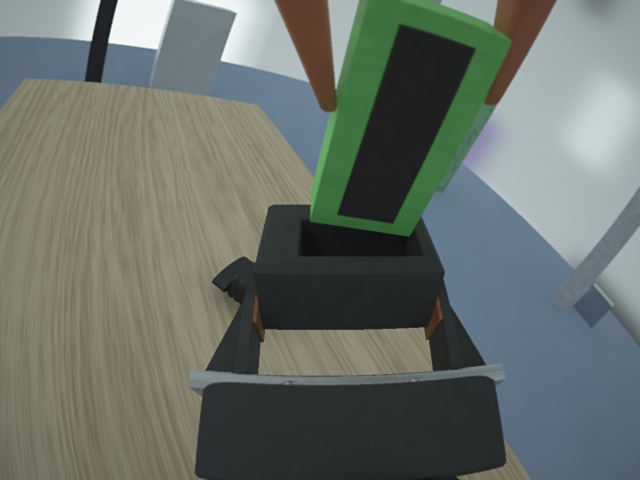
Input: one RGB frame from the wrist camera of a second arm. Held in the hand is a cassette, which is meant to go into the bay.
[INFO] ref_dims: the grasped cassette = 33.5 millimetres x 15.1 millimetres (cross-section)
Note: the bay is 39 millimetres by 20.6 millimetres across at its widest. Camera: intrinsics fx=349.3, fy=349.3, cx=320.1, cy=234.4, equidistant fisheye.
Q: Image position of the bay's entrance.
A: [359, 235]
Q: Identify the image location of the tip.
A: [359, 212]
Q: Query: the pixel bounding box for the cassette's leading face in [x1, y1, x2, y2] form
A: [309, 189, 409, 237]
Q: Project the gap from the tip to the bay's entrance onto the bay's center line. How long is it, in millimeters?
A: 5.1 mm
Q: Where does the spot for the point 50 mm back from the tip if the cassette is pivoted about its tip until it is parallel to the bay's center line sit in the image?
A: [368, 60]
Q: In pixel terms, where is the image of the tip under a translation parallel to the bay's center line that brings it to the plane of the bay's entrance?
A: [359, 225]
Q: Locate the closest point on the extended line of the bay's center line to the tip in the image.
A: [360, 222]
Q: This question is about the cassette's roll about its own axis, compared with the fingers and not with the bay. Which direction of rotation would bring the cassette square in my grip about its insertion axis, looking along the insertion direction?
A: Counterclockwise
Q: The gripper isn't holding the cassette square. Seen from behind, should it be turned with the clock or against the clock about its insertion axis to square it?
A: It should be turned against the clock.
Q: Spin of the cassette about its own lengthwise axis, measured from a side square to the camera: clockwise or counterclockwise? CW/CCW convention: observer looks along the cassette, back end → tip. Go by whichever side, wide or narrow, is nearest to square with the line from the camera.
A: counterclockwise
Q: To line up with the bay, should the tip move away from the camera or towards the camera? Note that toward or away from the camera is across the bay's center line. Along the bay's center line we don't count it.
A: towards
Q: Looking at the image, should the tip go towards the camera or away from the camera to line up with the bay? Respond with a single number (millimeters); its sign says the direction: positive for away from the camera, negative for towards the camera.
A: -6.2
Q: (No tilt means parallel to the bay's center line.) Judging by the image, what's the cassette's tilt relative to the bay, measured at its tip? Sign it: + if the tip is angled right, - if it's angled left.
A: -13°
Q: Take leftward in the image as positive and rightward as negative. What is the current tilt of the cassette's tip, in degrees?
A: 13°
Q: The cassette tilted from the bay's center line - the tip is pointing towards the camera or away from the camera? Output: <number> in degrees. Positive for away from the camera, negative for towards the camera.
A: 13
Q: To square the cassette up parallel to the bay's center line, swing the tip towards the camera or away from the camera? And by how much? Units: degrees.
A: towards, 13°
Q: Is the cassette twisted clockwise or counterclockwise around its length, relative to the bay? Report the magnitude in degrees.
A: 0°
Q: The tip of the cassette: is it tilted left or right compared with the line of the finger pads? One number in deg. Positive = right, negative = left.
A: -17
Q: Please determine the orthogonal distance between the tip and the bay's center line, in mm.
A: 6.3 mm
